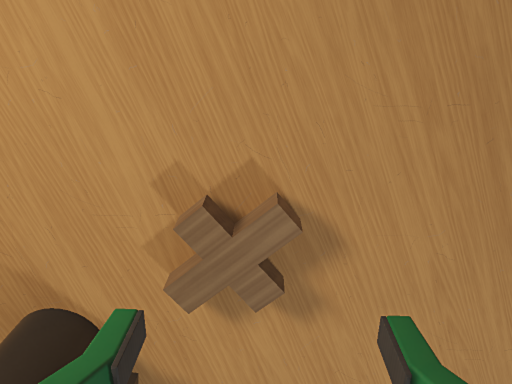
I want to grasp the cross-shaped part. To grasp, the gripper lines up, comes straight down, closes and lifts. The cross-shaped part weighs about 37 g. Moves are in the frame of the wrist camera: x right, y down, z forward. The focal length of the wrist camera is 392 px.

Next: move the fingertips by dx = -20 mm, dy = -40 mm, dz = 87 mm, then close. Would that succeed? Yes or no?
No

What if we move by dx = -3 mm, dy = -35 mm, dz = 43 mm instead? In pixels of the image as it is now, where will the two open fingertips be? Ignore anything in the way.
[163, 221] and [343, 225]

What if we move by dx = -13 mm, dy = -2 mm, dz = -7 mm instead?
[103, 324] and [347, 330]

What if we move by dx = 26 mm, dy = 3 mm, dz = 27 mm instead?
[220, 310] and [417, 315]

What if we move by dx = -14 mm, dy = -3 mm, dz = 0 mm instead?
[107, 314] and [339, 320]
